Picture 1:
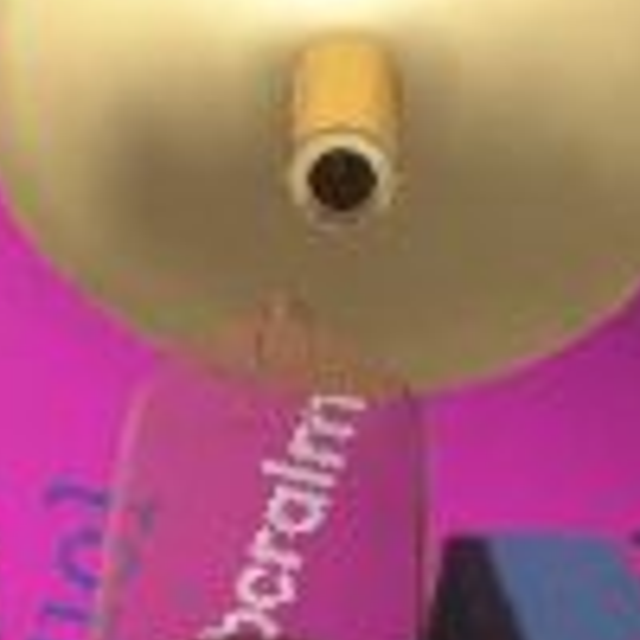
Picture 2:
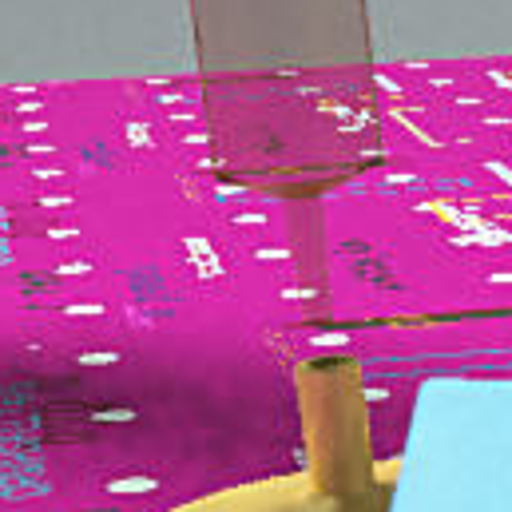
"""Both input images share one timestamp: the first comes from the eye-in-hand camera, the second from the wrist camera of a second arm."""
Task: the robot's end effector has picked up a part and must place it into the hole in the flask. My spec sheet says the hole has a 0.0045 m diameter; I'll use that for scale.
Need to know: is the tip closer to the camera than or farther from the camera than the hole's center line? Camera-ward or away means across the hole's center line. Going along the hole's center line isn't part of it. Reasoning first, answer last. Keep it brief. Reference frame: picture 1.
Picture 1: tip at (285, 317), hole at (341, 179)
Picture 2: tip at (318, 322), hole at (326, 361)
Let g be the gap along the axis, d the offset away from picture 1's camera, and s the offset to the right in picture 1
s ≈ -2.9 mm
In picture 1 it looks 9.0 mm out along the axis: 0.44 g + 0.9 d + 0.02 s = 9.0
In picture 2 it looks 4.3 mm out along the axis: 0.98 g - 0.21 d + 0.07 s = 4.3
Solving: g = 6.1 mm, d = 7.1 mm
Answer: Farther
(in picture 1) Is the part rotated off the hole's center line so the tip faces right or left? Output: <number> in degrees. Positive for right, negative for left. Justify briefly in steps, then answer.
Tip at (285, 317)
30 mm back along its center line: (266, 584)
If it were straight, that would be at (258, 583)
The difference has a component of 8.4 px right
At about 18.26 px/mm, that's 8.4 / 18.26 = 0.5 mm
Its rear end leans asin(0.5 / 30) = 1° that way, so its tip points left
Answer: -1
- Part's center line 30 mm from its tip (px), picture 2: (283, 42)
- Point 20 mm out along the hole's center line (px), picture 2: (302, 184)
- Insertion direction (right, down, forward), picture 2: [0.11, 0.95, 0.30]
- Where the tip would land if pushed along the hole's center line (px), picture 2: (325, 377)
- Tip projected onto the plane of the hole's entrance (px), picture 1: (290, 272)
